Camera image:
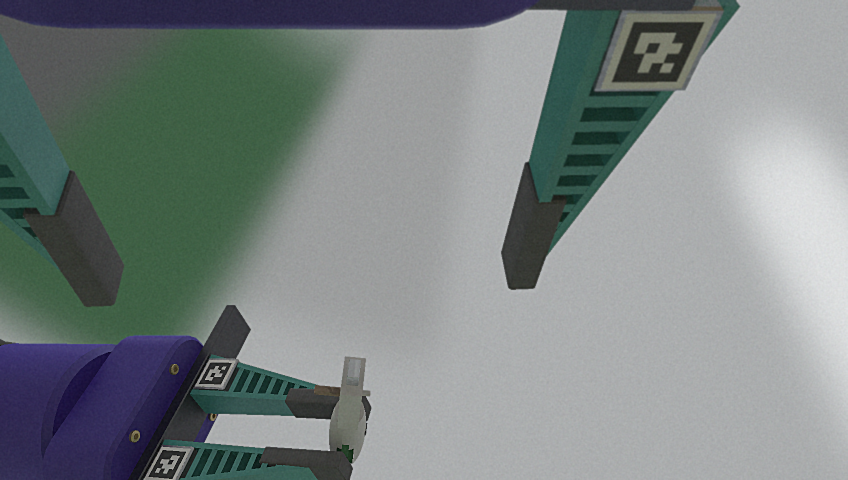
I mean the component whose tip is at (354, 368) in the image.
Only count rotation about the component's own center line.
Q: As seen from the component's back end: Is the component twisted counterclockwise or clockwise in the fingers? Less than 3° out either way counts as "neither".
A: clockwise
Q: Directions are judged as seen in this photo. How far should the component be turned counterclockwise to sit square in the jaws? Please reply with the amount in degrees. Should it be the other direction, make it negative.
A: -11
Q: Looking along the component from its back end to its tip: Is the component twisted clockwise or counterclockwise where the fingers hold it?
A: clockwise
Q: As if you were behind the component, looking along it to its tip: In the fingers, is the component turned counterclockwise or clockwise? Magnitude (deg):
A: 11° clockwise
